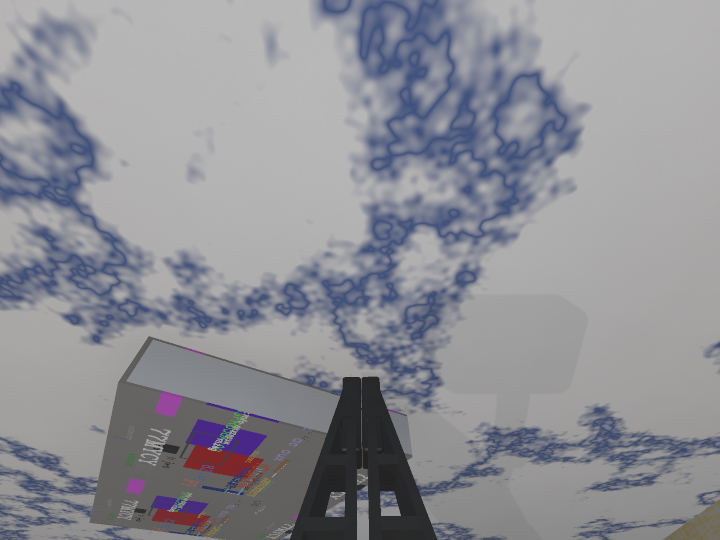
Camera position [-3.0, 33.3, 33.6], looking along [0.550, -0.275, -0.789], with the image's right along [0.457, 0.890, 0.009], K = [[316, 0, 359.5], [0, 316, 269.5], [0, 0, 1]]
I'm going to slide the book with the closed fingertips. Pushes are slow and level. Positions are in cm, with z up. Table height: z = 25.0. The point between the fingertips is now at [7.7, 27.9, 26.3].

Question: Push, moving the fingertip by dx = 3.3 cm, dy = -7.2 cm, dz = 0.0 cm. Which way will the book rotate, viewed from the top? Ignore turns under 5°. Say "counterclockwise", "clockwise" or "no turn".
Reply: no turn

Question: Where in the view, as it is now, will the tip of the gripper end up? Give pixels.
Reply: [270, 453]

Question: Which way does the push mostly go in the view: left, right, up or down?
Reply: left
